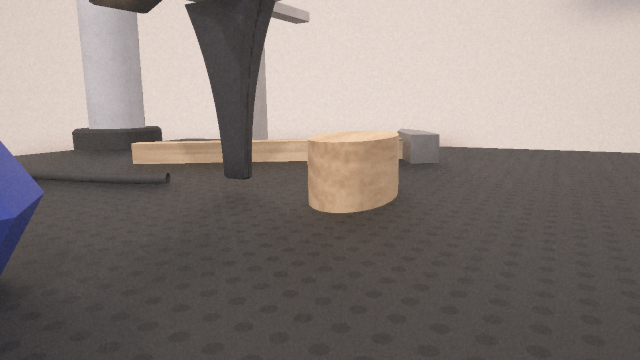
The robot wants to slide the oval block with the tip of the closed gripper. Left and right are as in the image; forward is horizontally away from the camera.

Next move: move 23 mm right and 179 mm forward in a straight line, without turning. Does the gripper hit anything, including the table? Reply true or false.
true
